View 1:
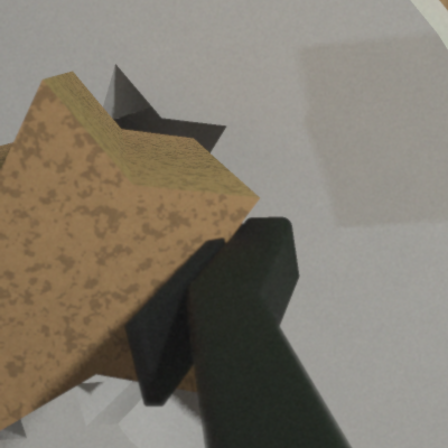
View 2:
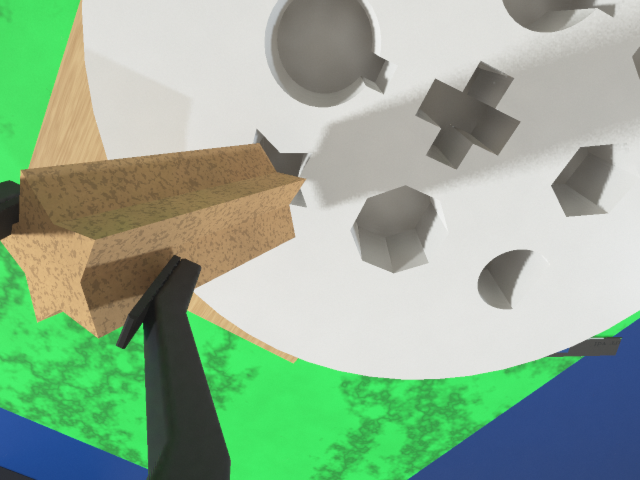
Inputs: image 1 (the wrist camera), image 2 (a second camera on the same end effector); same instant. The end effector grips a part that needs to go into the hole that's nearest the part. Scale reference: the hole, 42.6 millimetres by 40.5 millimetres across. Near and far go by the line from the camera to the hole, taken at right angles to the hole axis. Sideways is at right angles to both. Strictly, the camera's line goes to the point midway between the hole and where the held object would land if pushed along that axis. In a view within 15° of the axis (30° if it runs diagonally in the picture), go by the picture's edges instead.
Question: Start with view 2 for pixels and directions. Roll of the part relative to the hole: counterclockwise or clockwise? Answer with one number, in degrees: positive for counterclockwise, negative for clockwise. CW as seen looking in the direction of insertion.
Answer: -4
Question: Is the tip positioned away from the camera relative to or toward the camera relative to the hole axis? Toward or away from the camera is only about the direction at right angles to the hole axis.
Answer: away
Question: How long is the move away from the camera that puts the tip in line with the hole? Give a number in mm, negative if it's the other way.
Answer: -1.2
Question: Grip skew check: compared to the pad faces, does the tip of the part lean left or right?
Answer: right
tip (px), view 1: (91, 178)
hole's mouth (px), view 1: (140, 165)
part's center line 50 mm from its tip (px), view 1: (85, 219)
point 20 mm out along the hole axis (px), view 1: (95, 185)
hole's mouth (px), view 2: (270, 177)
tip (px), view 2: (265, 195)
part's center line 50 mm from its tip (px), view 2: (173, 223)
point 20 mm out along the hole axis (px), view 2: (263, 192)
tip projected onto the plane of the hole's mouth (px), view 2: (271, 180)
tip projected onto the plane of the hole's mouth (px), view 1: (134, 160)
